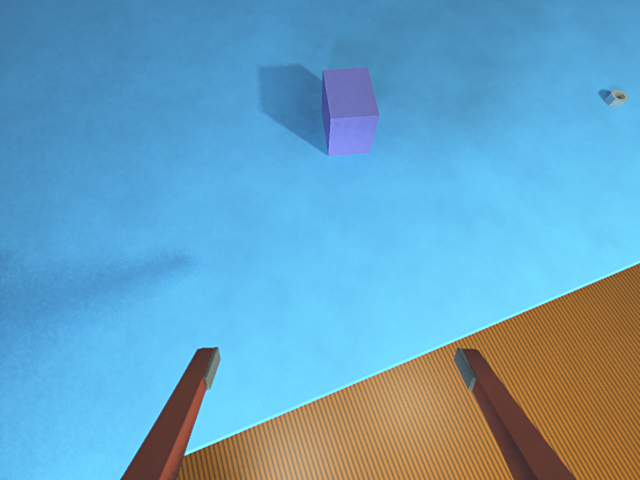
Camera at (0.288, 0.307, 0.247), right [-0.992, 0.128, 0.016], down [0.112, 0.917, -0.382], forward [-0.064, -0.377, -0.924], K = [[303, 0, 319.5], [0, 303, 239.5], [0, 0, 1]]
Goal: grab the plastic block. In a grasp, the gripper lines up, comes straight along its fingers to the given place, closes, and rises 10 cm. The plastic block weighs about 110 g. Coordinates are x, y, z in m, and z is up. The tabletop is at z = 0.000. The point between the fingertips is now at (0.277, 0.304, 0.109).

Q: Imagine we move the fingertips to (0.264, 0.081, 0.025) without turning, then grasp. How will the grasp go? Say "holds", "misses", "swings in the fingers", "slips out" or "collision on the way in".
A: collision on the way in

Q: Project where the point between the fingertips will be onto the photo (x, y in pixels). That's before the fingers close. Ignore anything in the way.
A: (310, 110)
